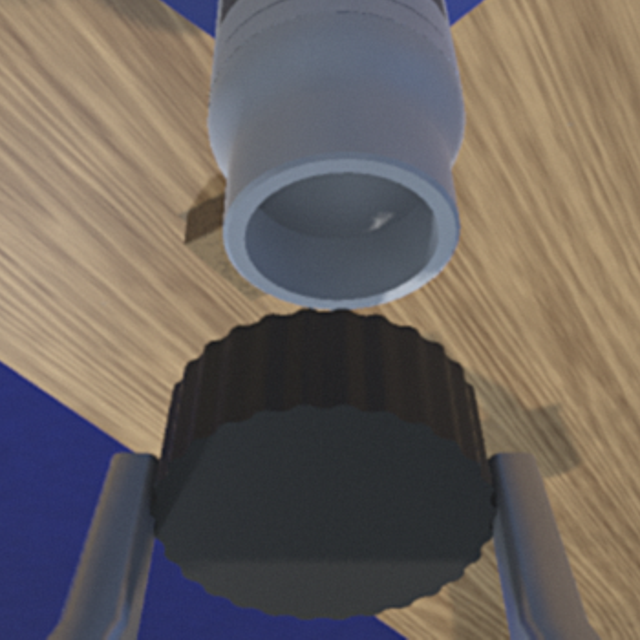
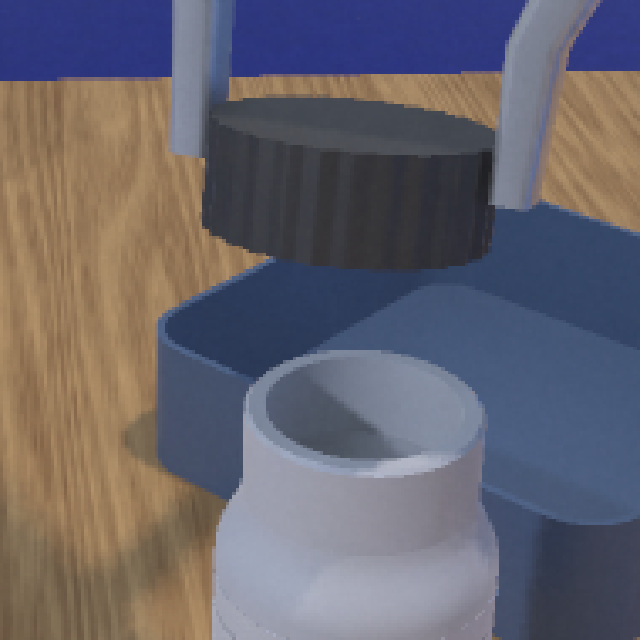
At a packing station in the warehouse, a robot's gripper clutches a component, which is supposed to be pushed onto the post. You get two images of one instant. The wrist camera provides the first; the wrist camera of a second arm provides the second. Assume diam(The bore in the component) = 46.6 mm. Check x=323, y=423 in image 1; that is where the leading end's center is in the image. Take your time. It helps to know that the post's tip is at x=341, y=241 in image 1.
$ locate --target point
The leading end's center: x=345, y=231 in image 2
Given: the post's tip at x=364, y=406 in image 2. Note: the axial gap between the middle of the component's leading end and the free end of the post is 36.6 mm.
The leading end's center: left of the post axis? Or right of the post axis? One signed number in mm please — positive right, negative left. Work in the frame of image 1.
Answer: -4.4

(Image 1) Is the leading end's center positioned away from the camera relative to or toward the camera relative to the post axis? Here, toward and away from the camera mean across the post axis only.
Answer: away

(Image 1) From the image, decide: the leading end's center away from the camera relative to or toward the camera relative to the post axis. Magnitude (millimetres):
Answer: away, 3.5 mm

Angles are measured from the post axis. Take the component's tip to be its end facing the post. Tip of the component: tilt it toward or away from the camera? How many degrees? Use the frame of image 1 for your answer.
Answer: Toward, 11.8°

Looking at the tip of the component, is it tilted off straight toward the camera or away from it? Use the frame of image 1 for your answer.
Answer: Away

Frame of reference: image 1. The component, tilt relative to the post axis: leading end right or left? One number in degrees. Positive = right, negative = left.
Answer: 0.9
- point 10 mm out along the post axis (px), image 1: x=343, y=282
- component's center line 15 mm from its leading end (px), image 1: x=323, y=499
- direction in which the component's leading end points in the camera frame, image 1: [0.00, -0.57, 0.82]
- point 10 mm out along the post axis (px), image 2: x=367, y=359
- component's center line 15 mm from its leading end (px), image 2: x=353, y=147
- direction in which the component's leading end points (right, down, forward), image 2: [-0.08, 0.96, 0.28]
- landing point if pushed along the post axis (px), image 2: x=336, y=410
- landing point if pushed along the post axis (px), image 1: x=319, y=254
